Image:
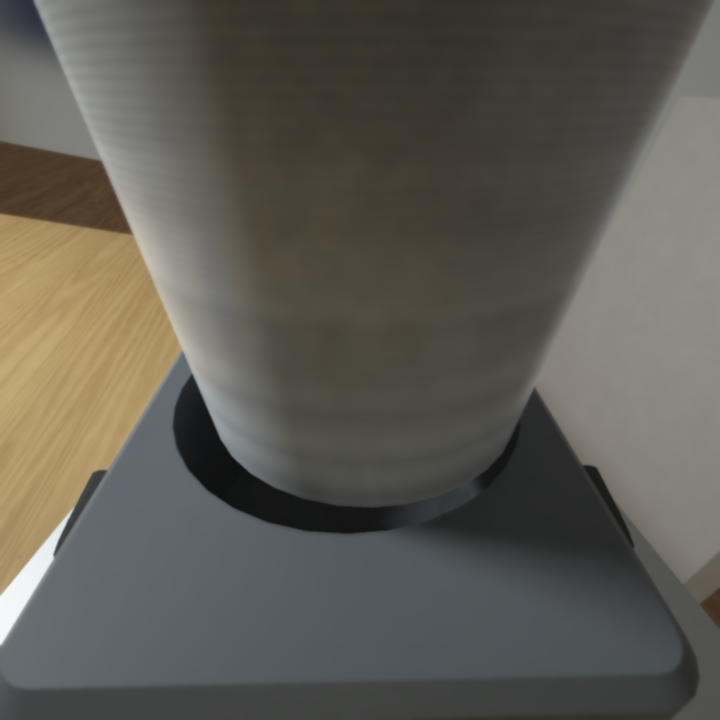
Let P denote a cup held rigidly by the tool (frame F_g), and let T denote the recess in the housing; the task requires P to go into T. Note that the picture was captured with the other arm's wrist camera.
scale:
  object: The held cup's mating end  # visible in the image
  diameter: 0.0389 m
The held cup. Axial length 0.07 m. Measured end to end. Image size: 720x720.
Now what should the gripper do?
It's lined up and straight, so guide it straight in.

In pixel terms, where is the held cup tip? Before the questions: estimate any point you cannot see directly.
x=364, y=386

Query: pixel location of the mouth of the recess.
x=348, y=387

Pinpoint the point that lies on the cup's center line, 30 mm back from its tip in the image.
x=368, y=137

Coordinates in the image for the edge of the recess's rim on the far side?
x=351, y=312

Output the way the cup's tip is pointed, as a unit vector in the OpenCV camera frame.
[-0.01, 0.84, 0.55]

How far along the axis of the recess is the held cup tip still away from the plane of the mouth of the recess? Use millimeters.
1 mm

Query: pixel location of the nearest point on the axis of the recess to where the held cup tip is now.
x=348, y=381

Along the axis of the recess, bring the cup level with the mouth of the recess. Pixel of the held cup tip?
x=364, y=392
